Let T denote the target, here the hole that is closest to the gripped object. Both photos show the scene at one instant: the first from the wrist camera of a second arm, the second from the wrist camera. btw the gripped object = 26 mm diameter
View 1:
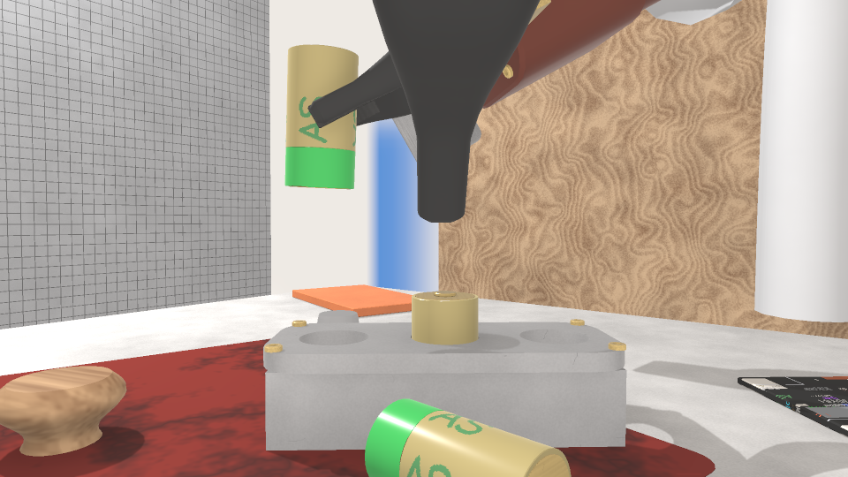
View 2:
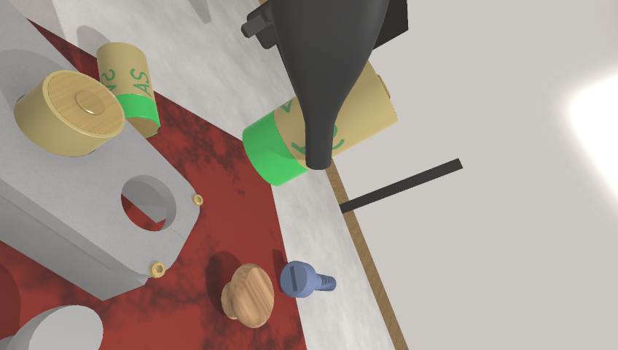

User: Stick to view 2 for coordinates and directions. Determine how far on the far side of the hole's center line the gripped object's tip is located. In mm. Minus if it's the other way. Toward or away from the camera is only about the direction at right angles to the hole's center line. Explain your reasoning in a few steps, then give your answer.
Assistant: View 2: tip at (263, 157), hole at (151, 202)
View 1: tip at (319, 187), hole at (334, 337)
Let g be the gap along the axis, d the offset away from view 2's camera, and s the offset downward in view 2
s ≈ 4.3 mm
In view 2 it looks 41.3 mm out along the axis: 0.68 g + 0.73 d - 0.02 s = 41.3
In view 1 it looks 56.3 mm out along the axis: 0.98 g - 0.19 d + 0.11 s = 56.3
Solving: g = 57.6 mm, d = 3.1 mm
Answer: 3.1

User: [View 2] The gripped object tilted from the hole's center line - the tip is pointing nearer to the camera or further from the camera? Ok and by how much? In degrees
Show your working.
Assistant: If it were straight, the gripped object would be seen about 65° from end-on
It's seen about 67° from end-on
Its back end leans 67 - 65 = 2° further from the camera, so its tip points nearer to the camera
Answer: nearer, 2°

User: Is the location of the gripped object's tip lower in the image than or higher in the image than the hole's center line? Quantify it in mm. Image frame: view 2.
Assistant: lower, 4.3 mm

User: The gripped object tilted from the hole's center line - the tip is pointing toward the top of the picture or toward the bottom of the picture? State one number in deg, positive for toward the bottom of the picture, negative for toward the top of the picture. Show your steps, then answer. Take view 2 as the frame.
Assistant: Tip at (263, 157)
50 mm back along its center line: (381, 88)
If it were straight, that would be at (385, 96)
The difference has a component of 9.2 px toward the top of the picture
At about 3.0 px/mm, that's 9.2 / 3.0 = 3.1 mm
Its back end leans asin(3.1 / 50) = 4° that way, so its tip points toward the bottom of the picture
Answer: 4
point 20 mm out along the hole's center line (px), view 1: (334, 285)
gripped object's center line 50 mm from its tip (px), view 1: (323, 53)
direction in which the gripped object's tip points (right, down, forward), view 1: [-0.05, 0.99, 0.09]
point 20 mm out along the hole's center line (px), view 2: (183, 185)
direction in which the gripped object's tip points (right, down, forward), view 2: [-0.85, 0.45, 0.29]
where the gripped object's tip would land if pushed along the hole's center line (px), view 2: (161, 208)
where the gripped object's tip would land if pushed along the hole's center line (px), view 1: (320, 338)

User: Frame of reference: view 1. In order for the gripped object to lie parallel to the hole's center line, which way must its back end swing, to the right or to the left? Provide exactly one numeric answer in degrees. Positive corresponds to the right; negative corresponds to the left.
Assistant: -2

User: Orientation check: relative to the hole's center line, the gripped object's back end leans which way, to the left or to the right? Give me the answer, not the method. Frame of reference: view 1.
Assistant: right
